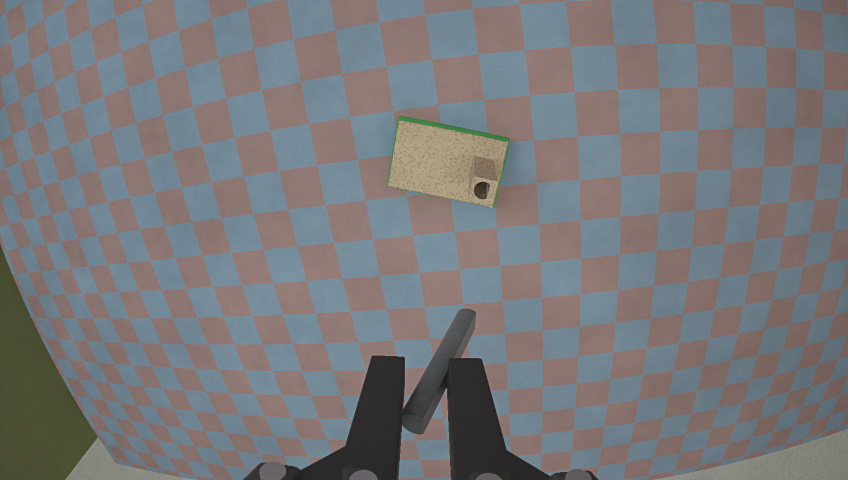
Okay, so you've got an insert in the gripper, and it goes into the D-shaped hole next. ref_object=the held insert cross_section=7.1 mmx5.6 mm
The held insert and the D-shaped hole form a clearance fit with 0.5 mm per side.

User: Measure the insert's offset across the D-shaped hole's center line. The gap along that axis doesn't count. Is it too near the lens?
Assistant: No
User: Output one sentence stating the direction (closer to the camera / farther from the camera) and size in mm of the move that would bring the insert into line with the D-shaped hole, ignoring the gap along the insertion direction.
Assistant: Move it 8.4 mm closer to the camera.
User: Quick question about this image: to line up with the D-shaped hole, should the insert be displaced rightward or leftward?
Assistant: It should be displaced rightward.
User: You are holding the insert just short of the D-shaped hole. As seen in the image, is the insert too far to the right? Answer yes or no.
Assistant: No
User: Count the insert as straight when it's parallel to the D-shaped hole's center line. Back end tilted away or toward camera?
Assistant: away
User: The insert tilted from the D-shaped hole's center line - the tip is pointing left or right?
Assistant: right
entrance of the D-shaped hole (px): (483, 190)
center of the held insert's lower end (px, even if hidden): (468, 318)
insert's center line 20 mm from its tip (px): (444, 366)
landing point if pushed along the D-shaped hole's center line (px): (471, 209)
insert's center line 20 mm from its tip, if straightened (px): (467, 363)
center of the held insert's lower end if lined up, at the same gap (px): (488, 291)
